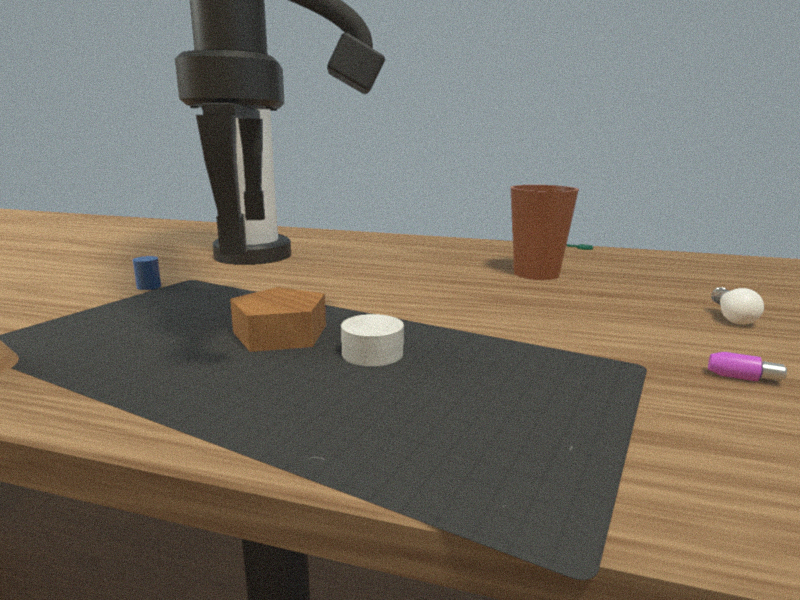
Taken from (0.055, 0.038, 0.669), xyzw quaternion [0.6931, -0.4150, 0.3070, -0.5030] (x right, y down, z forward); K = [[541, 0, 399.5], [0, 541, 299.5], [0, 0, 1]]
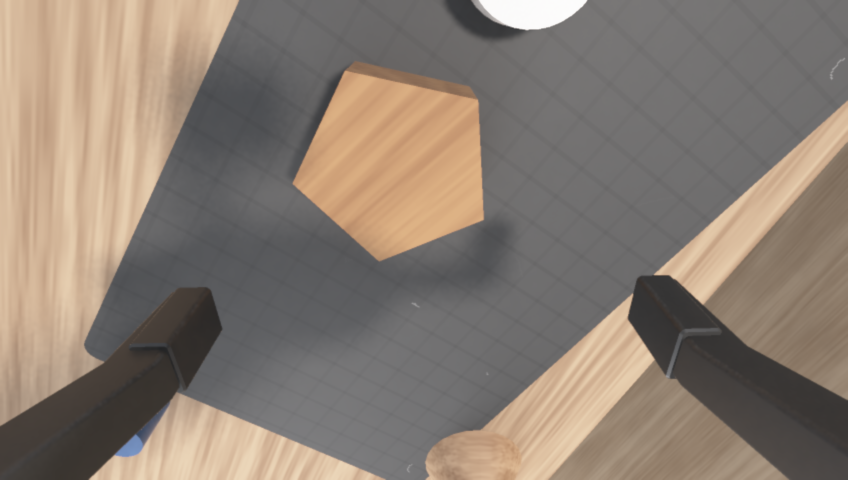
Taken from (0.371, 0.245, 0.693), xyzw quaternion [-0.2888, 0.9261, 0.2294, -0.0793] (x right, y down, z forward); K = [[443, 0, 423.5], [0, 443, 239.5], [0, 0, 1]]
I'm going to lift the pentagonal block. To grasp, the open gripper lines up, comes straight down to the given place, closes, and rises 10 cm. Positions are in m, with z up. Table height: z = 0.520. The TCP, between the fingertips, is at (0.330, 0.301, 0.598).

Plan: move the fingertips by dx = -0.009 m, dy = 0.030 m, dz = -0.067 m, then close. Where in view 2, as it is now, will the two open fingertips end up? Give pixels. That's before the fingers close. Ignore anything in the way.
(272, 269) and (526, 262)

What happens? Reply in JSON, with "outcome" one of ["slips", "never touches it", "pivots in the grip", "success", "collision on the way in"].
{"outcome": "never touches it"}

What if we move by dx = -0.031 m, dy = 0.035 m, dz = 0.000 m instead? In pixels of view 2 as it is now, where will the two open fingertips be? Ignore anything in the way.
(267, 429) and (615, 419)

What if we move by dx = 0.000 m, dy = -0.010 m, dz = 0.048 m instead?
(122, 451) and (805, 433)

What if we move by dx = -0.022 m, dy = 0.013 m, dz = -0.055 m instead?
(312, 272) and (586, 265)

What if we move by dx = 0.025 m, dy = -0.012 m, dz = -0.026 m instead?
(187, 187) and (563, 178)

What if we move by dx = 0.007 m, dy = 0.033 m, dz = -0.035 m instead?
(200, 302) and (506, 294)

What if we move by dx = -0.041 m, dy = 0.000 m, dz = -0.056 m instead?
(371, 270) and (642, 263)

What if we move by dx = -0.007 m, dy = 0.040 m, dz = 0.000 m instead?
(187, 408) and (548, 398)
